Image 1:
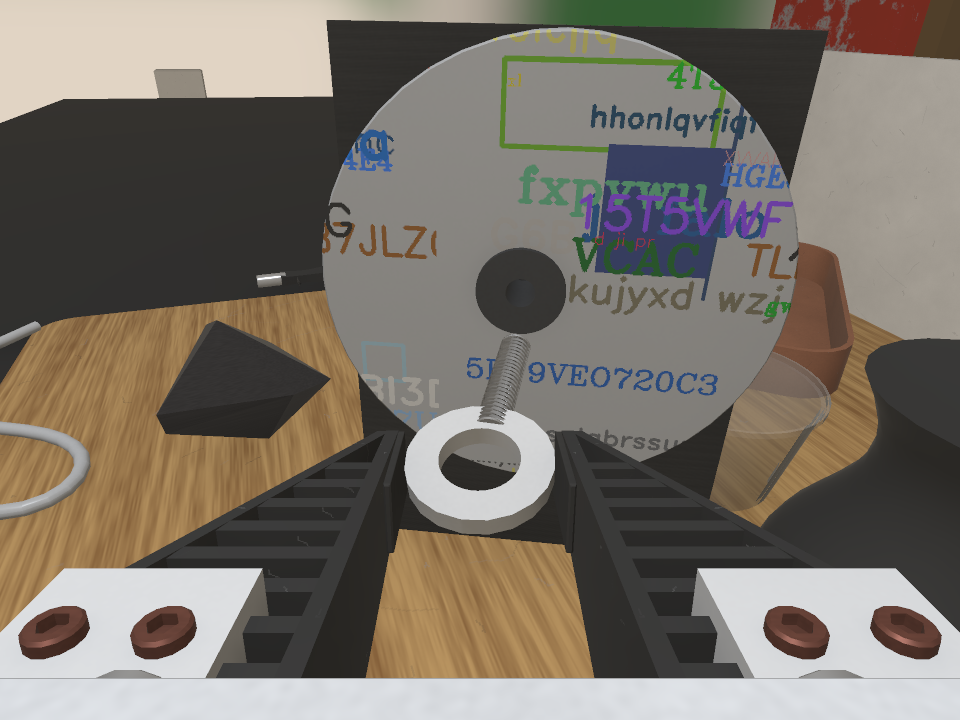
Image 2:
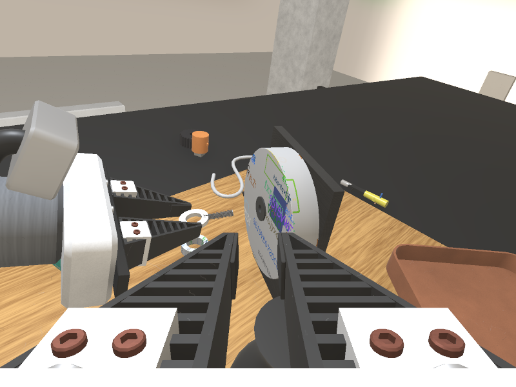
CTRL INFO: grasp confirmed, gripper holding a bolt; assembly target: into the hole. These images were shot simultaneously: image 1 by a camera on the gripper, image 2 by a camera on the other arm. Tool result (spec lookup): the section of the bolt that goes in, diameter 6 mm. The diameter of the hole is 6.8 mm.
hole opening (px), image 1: [520, 293]
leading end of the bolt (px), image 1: [515, 345]
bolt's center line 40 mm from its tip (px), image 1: [466, 511]
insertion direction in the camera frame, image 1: [0.11, -0.48, 0.87]
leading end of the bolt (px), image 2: [232, 212]
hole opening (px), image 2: [259, 208]
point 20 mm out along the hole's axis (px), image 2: [236, 210]
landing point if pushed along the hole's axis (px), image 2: [259, 210]
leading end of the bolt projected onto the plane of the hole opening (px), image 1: [522, 298]
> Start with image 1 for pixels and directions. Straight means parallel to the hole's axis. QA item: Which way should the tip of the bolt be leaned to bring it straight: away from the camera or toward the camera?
The tip should be leaned 11° away from the camera.
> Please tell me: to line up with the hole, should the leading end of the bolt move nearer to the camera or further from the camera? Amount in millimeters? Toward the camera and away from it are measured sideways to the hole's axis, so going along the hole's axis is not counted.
nearer, 1.2 mm
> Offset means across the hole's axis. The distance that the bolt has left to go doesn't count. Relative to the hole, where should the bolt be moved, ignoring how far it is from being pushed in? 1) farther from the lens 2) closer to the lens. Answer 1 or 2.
2
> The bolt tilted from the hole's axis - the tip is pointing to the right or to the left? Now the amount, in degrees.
right, 5 degrees
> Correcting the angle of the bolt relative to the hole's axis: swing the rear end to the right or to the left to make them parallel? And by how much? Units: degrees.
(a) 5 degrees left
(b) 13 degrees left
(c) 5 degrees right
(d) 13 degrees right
c
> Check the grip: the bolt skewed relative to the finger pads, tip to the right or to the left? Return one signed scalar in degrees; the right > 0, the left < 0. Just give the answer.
13
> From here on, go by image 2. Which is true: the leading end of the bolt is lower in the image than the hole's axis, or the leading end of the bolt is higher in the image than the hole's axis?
lower
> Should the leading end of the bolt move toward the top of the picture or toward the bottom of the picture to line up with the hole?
up
